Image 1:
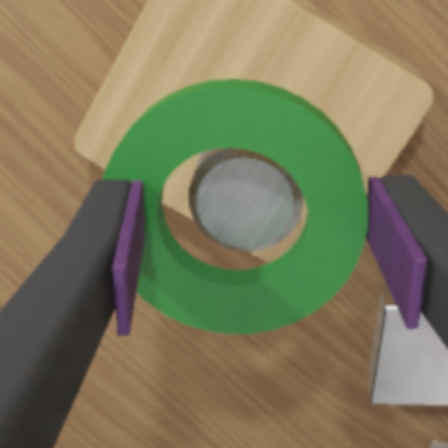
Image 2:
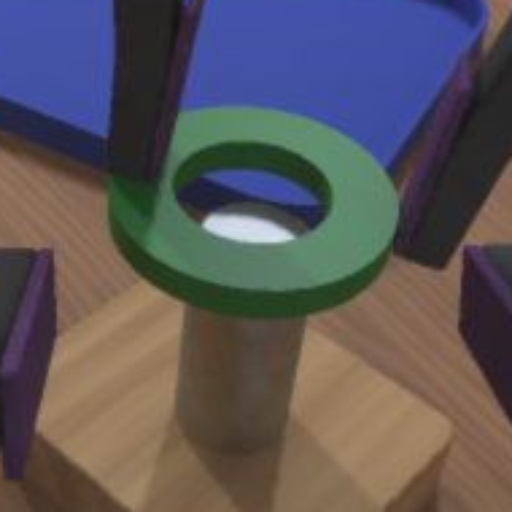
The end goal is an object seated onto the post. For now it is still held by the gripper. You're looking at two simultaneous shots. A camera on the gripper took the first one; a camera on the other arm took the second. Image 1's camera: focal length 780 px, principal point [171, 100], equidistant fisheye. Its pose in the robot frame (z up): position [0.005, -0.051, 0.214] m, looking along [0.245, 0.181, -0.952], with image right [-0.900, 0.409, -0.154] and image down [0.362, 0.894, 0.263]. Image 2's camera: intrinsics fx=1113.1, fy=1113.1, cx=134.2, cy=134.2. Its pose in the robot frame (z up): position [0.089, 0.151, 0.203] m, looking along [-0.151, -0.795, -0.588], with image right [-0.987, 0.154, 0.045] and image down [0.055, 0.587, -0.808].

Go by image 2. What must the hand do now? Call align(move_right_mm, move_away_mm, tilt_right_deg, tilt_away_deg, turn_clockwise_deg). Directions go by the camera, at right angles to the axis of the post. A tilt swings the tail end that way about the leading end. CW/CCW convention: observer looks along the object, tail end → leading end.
align(1.7, -1.1, 0, 0, 0)
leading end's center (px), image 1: [234, 205]
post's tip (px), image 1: [244, 203]
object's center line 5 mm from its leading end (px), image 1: [232, 215]
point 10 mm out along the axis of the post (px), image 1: [241, 224]
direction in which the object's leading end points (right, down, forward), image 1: [0.16, -0.27, 0.95]
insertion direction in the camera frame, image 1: [0.15, -0.26, 0.95]
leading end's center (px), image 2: [248, 218]
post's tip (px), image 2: [255, 236]
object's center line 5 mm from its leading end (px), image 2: [251, 196]
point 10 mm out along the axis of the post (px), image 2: [261, 194]
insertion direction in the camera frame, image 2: [-0.04, 0.81, 0.59]
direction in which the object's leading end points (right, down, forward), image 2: [-0.04, 0.81, 0.59]
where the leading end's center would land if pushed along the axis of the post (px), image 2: [246, 231]
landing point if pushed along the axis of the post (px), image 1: [235, 199]

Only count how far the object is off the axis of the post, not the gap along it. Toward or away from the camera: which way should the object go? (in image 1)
Away from the camera

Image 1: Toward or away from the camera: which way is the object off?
Toward the camera
